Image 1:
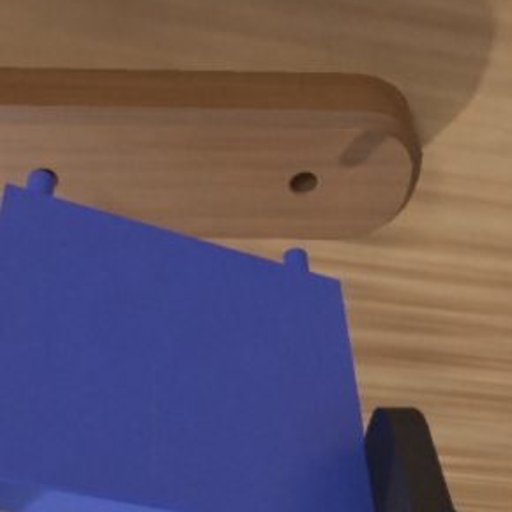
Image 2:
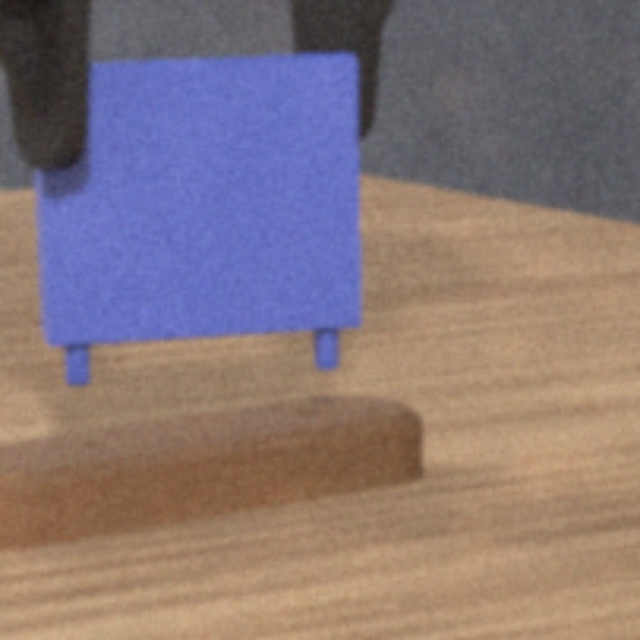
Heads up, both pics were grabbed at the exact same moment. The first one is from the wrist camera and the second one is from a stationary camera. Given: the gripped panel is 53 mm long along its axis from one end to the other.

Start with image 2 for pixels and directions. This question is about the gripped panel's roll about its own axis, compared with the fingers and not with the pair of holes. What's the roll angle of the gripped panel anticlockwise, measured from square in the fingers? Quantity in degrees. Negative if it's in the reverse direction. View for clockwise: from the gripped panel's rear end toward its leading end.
-21
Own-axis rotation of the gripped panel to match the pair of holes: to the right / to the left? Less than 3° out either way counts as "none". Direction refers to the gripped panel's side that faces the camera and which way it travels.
right
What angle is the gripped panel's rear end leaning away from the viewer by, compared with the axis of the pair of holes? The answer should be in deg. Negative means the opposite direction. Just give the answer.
0
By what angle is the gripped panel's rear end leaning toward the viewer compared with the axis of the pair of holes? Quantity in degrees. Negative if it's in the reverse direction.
0
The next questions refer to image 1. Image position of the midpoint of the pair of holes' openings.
(175, 182)
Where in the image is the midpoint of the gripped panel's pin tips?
(174, 218)
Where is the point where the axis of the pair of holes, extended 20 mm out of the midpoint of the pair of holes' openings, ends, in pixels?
(174, 271)
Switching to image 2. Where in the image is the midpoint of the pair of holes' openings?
(205, 427)
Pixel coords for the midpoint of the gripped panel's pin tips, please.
(203, 376)
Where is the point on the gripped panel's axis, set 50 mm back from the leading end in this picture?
(194, 75)
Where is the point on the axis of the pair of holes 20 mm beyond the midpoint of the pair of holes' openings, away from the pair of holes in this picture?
(202, 310)
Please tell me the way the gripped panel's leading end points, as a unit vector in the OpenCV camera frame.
[0.03, 0.97, 0.25]
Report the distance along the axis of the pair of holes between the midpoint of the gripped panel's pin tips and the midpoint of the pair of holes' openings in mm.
8.6 mm
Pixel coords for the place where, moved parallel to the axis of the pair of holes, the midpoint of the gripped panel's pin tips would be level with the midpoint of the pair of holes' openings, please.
(205, 427)
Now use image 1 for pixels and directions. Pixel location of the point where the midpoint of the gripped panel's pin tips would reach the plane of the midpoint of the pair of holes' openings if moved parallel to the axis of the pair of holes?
(175, 181)
